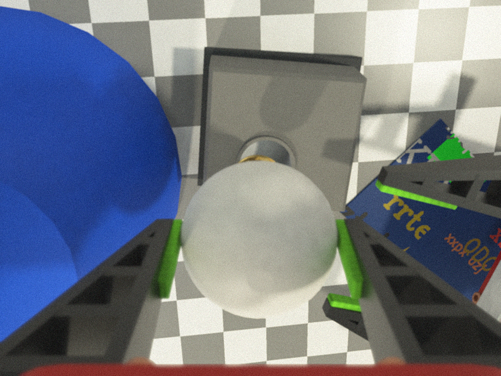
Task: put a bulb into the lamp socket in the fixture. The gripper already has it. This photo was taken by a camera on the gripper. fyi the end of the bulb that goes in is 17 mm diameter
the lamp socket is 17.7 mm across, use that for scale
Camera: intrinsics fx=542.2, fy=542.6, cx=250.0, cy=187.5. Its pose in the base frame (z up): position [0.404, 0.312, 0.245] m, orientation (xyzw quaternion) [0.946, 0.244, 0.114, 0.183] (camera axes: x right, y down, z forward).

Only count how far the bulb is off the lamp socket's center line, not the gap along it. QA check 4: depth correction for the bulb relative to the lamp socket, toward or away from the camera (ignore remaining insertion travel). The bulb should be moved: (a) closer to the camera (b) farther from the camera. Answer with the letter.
b

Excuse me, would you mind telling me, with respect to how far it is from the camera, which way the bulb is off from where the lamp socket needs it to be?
Too near the camera

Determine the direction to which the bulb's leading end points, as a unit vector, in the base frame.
[0.12, 0.05, -0.99]

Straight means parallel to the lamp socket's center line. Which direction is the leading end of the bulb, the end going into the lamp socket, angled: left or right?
right

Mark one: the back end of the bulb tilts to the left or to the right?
left

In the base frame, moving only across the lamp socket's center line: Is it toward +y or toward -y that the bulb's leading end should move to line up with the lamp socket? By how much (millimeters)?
+y, 1 mm
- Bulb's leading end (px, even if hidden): (257, 178)
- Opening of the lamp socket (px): (265, 165)
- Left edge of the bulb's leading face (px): (233, 181)
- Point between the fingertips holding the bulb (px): (258, 227)
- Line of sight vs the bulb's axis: 22°
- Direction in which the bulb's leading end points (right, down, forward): [0.00, -0.39, 0.92]
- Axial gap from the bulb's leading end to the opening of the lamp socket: 14 mm
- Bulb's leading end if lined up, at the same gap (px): (268, 180)
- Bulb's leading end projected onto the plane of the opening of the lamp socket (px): (255, 163)
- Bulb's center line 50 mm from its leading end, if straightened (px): (266, 261)
